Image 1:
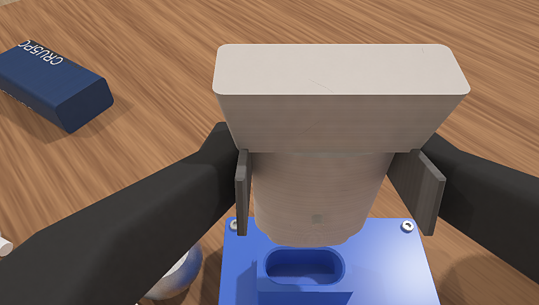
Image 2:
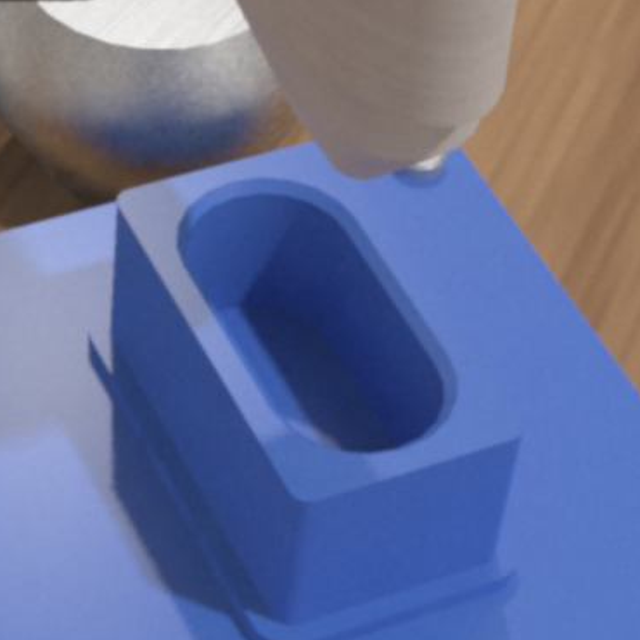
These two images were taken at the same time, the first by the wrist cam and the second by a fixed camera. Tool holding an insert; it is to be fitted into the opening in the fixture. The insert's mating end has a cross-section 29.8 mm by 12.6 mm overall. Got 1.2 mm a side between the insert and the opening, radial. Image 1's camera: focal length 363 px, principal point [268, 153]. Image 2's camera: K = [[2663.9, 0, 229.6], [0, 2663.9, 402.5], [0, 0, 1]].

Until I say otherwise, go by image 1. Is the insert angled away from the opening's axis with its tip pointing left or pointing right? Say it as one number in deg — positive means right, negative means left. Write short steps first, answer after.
Tip at [305, 240]
50 mm back along its center line: [321, 157]
If it were straight, that would be at [323, 152]
The difference has a component of 1.4 px left
At about 3.8 px/mm, that's 1.4 / 3.8 = 0.4 mm
Its back end leans asin(0.4 / 50) = 0° that way
=> 0

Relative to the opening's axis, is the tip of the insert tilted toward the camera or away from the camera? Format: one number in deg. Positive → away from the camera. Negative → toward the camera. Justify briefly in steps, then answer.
If it were straight, the insert would be seen about 28° from end-on
It's seen about 26° from end-on
Its back end leans 28 - 26 = 2° toward the camera, so its tip points away from the camera
=> 2

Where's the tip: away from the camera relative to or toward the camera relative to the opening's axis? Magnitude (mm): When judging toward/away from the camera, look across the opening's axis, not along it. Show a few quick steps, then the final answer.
Image 1: tip at [305, 240], opening at [304, 265]
Image 2: tip at [341, 126], opening at [314, 309]
Let g be the gap along the axis, d the offset away from image 1's camera, and s the offset to the right in image 1
s ≈ -1.3 mm
In image 1 it looks 8.8 mm out along the axis: 0.41 g + 0.91 d + 0.01 s = 8.8
In image 2 it looks 15.1 mm out along the axis: 0.7 g + 0.21 d - 0.69 s = 15.1
Solving: g = 20.1 mm, d = 0.6 mm
=> 0.6 mm away

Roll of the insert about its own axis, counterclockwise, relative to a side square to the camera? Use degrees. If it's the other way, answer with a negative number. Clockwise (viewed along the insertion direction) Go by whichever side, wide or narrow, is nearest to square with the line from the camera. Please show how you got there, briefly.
Across its tip, its midline runs from [288, 240] to [323, 240]
Square to the camera, that would run from [288, 236] to [323, 244]
So it's rolled about 13° counterclockwise
=> 13

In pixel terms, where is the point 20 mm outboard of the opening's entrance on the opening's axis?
[309, 242]

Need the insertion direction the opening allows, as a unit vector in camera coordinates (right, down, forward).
[-0.02, 0.65, 0.76]

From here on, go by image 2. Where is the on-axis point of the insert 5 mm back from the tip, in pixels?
[345, 79]

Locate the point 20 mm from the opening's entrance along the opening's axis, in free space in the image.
[337, 139]

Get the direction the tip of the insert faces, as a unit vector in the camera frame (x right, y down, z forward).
[-0.04, 0.67, 0.74]

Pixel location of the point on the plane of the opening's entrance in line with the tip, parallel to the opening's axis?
[317, 298]

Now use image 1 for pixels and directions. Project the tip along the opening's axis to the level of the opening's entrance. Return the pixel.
[301, 263]

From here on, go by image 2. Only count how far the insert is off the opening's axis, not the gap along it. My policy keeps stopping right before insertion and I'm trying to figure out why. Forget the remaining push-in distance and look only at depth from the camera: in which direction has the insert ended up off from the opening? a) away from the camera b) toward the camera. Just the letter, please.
a

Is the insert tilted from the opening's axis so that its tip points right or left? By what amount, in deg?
2° right
